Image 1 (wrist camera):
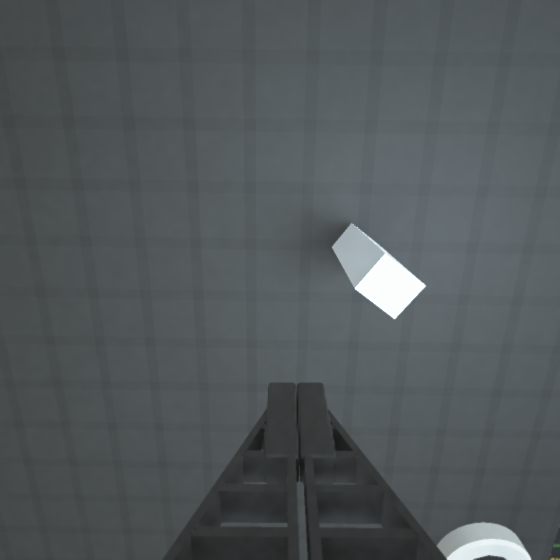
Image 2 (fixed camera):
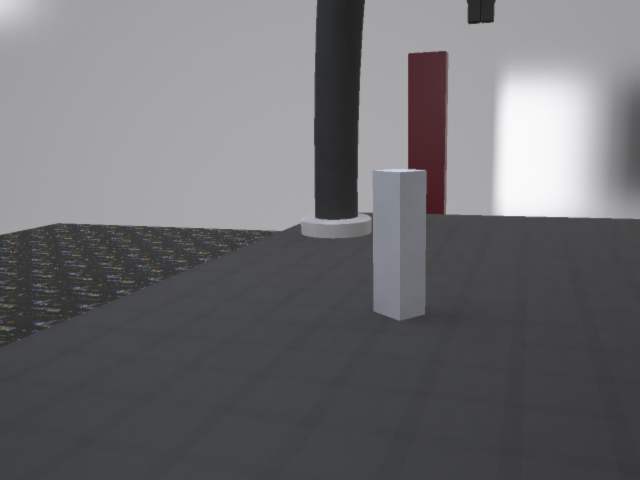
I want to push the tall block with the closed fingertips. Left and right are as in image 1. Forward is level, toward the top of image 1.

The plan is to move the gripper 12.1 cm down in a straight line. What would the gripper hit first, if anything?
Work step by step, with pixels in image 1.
Path of the gripper's tip: (296, 393) to (290, 274)
Height above the table: 19.3 cm to 7.2 cm
Nothing is in the way.
Answer: Nothing
